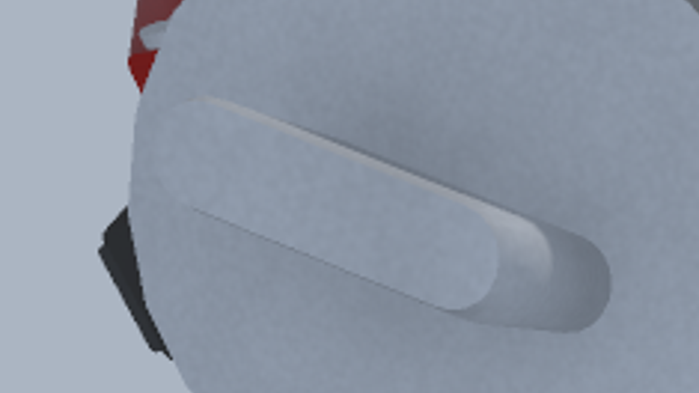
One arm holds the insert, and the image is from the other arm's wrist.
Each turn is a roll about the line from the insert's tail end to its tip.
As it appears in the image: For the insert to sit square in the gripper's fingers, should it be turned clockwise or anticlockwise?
Anticlockwise
